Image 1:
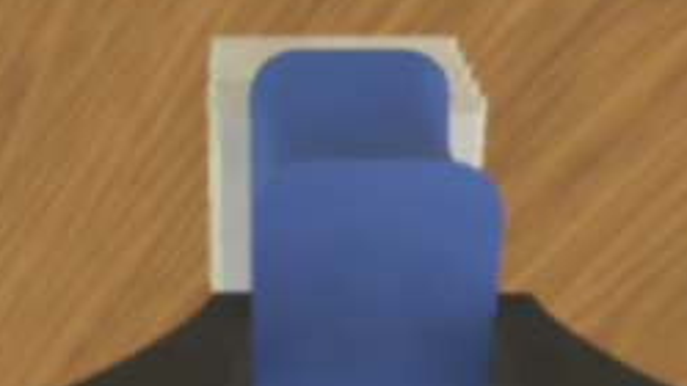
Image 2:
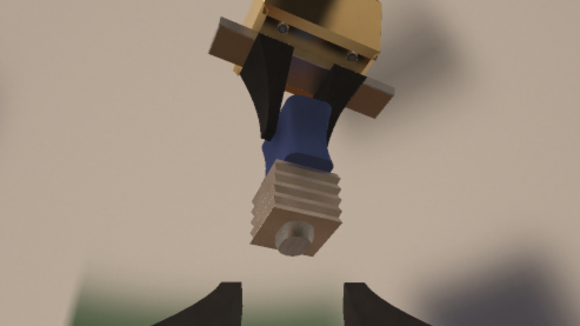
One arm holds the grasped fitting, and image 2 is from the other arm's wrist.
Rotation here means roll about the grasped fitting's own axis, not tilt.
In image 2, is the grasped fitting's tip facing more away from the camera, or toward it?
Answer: toward
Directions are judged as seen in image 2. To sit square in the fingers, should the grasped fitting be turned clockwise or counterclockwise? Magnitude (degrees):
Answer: clockwise, 2°
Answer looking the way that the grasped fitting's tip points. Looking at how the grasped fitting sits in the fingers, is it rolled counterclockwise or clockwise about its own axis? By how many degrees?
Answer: clockwise, 2°
